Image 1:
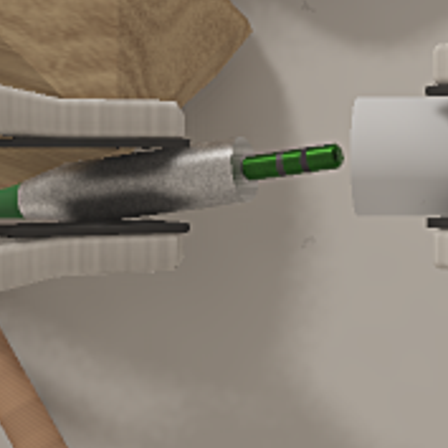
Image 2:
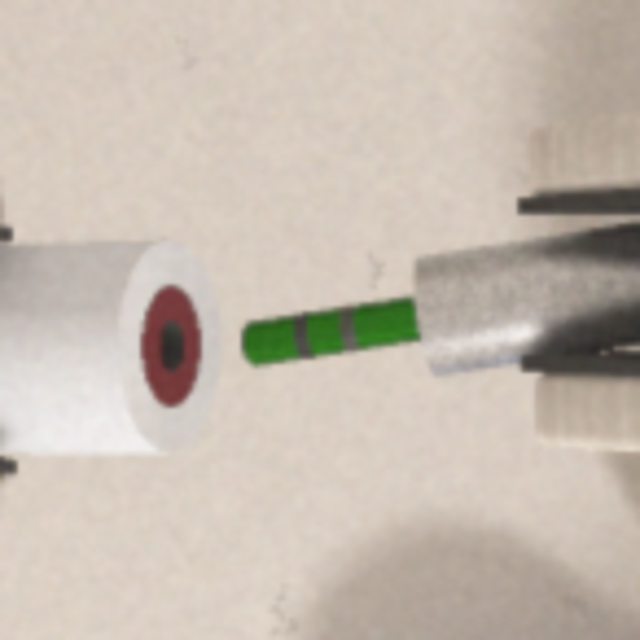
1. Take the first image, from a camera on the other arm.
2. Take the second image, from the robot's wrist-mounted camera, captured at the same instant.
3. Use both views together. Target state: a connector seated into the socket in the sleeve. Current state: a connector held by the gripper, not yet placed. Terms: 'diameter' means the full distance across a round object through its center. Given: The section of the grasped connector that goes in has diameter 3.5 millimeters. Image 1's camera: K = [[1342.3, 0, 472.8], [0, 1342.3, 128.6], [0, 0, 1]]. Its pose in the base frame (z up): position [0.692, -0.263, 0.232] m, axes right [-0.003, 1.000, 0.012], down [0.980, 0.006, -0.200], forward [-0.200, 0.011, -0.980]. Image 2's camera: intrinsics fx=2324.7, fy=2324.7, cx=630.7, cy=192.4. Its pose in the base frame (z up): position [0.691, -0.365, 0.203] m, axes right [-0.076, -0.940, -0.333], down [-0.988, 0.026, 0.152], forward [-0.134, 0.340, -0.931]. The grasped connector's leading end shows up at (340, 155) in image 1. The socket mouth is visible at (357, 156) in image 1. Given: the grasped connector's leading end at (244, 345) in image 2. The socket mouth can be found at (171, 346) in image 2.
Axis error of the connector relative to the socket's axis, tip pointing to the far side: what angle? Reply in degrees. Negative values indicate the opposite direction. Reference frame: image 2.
-12
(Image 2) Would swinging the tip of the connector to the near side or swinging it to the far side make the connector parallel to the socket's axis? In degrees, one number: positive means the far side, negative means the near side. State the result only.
12
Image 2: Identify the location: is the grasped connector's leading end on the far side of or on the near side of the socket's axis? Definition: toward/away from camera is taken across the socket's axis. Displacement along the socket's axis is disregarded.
far side
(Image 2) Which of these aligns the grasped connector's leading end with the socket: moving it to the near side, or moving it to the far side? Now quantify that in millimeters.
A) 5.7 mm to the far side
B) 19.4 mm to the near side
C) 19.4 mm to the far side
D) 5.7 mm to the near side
D
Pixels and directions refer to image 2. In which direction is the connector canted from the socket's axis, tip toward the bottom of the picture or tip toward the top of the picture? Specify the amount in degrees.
8° down
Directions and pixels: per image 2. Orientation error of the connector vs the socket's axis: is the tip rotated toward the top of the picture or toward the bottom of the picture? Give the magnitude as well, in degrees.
8° down
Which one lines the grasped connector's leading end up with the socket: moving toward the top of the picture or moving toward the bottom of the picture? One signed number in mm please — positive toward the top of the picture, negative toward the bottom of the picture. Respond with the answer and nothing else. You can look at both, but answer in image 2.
0.0
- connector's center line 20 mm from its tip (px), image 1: (205, 175)
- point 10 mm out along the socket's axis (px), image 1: (281, 156)
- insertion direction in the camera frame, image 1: [1.00, 0.00, -0.03]
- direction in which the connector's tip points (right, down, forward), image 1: [0.96, -0.14, -0.24]
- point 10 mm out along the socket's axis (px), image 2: (297, 344)
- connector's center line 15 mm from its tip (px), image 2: (441, 314)
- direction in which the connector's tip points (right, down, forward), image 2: [-0.98, 0.16, 0.09]
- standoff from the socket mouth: 3.0 mm
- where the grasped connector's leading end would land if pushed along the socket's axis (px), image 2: (208, 346)
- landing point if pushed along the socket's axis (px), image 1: (362, 155)
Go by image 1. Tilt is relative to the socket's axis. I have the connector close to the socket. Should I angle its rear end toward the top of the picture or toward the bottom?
Top
